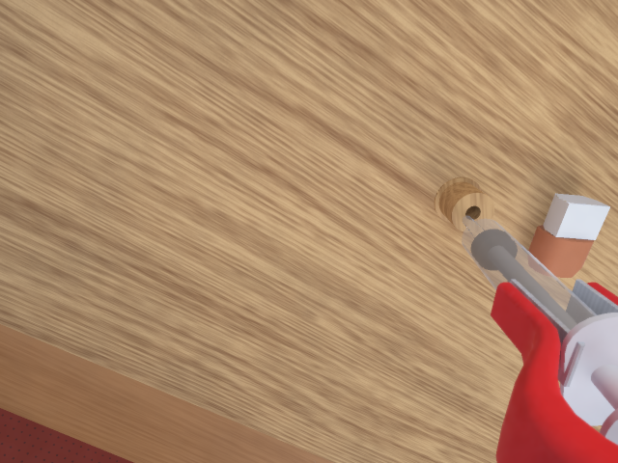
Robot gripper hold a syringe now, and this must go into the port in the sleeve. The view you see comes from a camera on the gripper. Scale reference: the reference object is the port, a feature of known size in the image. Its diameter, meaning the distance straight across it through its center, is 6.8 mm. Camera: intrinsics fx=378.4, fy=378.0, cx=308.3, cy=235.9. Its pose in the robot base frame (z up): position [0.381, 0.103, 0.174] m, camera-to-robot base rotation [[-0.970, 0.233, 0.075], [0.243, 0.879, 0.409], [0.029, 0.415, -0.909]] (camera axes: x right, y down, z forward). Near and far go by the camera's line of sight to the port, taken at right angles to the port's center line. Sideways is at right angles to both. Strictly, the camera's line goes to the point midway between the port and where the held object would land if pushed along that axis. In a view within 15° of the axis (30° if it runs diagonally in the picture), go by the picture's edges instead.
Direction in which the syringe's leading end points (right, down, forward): [0.04, -0.42, 0.91]
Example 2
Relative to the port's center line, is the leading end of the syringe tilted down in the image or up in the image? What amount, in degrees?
Up, 3°
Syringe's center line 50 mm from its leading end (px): (518, 277)
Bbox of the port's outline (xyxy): [465, 206, 480, 220]
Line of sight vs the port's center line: 32°
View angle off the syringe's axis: 29°
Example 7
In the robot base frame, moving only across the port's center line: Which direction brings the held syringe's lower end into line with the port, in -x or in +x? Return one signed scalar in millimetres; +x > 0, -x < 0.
-3.5
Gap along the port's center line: 1.1 mm
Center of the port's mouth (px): (473, 213)
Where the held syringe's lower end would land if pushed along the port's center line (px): (465, 218)
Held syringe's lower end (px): (466, 219)
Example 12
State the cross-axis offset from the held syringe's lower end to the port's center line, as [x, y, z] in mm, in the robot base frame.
[-3.5, -2.0, 0.0]
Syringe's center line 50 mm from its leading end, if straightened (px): (529, 277)
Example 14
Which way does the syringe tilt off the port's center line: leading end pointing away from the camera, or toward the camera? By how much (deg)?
Away, 3°
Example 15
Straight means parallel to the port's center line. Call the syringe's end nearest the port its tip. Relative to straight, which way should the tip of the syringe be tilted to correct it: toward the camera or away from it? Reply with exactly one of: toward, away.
toward
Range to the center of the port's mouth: 18.5 cm
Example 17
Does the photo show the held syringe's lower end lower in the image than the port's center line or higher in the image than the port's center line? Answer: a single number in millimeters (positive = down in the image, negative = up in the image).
4.0
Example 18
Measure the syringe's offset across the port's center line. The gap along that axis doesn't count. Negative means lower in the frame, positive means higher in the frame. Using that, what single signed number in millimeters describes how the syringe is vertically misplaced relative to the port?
-4.0 mm
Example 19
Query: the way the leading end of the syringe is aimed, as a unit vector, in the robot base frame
[-0.07, 0.02, -1.00]
